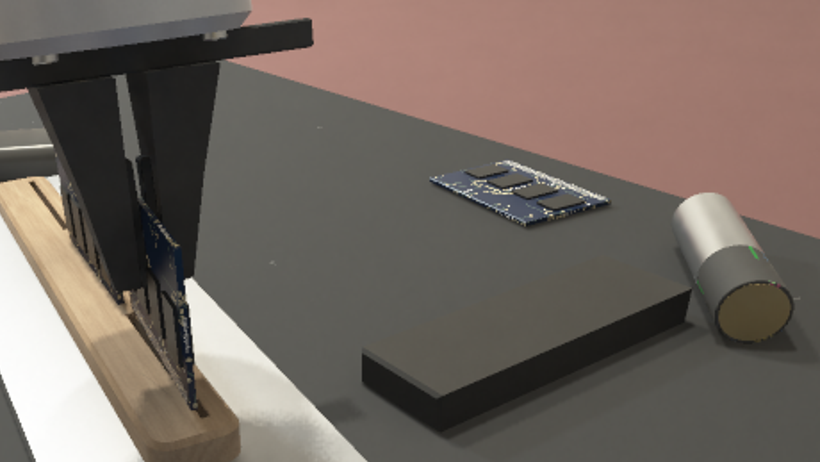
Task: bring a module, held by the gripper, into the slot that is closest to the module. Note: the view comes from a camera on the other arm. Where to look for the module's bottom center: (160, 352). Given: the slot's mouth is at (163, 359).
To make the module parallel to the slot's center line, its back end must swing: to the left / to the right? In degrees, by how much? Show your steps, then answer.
Bottom at (160, 352)
30 mm back along its center line: (146, 238)
If it were straight, that would be at (146, 237)
The difference has a component of 0.1 px to the left
At about 4.4 px/mm, that's 0.1 / 4.4 = 0.0 mm
Its back end leans asin(0.0 / 30) = 0° that way
=> 0°

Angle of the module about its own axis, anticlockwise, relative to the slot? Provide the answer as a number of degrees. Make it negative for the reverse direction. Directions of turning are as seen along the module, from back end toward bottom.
-4

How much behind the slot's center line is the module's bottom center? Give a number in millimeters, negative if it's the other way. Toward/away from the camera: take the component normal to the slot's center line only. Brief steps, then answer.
Bottom at (160, 352), slot at (163, 359)
Gap along the axis ≈ 1.3 mm
Pushed straight in, it lands at (161, 357)
Its miss has a component of 2.5 px away from the viewer
Scale that way ≈ 1.99 px/mm
Offset = 2.5 / 1.99 = 1.3 mm
=> 1.3

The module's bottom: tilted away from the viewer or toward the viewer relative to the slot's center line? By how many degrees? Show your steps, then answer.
Bottom at (160, 352)
30 mm back along its center line: (146, 238)
If it were straight, that would be at (146, 237)
The difference has a component of 0.0 px toward the viewer
At about 1.65 px/mm, that's 0.0 / 1.65 = 0.0 mm
Its back end leans asin(0.0 / 30) = 0° that way
=> 0°
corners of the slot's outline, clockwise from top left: (126, 315), (133, 313), (209, 414), (200, 416)
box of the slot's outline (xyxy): [126, 313, 209, 416]
